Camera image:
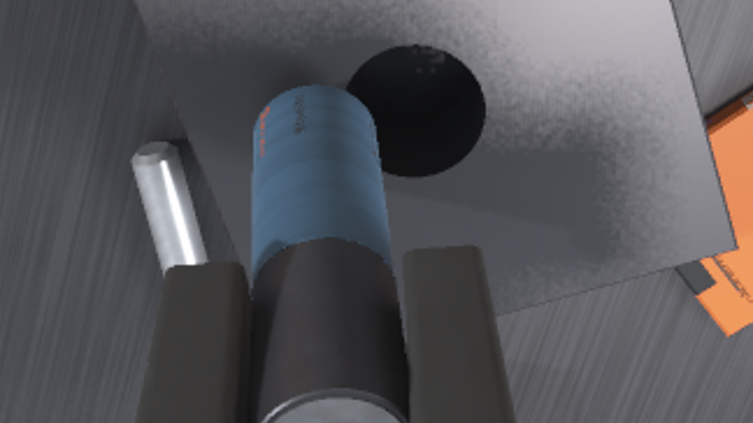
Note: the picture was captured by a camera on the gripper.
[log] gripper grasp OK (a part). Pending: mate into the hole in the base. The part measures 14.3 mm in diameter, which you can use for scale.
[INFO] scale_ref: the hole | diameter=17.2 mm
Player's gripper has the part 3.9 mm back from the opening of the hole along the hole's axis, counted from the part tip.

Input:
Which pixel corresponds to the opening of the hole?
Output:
(413, 112)

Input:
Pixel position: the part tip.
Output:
(314, 136)

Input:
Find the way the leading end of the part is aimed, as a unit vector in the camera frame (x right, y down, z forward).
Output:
[-0.07, -0.47, 0.88]

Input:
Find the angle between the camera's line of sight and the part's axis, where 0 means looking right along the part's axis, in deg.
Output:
33

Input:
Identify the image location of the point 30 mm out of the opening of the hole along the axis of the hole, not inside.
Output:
(418, 231)

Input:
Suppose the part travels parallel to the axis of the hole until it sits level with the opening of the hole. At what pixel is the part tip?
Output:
(316, 122)

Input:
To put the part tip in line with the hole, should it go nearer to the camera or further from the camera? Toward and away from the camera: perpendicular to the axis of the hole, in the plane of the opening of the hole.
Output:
nearer

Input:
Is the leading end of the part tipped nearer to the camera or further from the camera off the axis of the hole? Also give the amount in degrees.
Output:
8 degrees nearer

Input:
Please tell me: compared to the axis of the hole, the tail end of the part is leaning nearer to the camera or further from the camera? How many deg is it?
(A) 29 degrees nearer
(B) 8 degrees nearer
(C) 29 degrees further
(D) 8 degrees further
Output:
D

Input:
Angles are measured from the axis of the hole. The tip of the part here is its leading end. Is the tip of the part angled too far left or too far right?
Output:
Too far left
